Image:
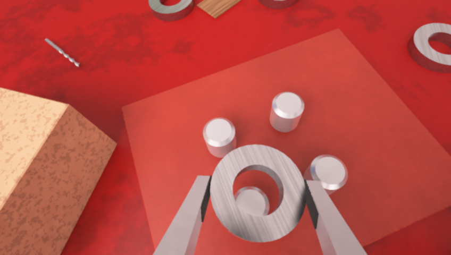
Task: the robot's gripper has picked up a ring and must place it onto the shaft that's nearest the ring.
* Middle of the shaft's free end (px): (250, 204)
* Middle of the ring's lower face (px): (255, 193)
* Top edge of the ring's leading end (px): (253, 150)
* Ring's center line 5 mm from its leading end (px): (257, 191)
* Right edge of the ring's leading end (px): (299, 193)
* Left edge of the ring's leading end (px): (210, 193)
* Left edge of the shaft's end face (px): (235, 204)
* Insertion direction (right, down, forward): [0.08, 0.44, 0.89]
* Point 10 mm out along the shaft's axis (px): (250, 200)
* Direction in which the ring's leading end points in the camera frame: [-0.02, 0.42, 0.91]
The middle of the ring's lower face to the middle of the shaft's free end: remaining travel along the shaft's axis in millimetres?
Can't tell exactly when looking along the axis: about 3 to 17 mm. A look from the side would help.
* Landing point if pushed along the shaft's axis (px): (254, 197)
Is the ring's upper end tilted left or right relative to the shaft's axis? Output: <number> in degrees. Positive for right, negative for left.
+6
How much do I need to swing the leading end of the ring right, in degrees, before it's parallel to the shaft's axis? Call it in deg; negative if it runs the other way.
+6
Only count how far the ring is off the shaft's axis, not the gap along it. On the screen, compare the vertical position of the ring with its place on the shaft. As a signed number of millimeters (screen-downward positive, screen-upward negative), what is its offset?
-3 mm
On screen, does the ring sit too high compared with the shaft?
Yes
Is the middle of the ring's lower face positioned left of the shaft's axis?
No
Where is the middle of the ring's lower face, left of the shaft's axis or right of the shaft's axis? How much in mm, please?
Right, 2 mm
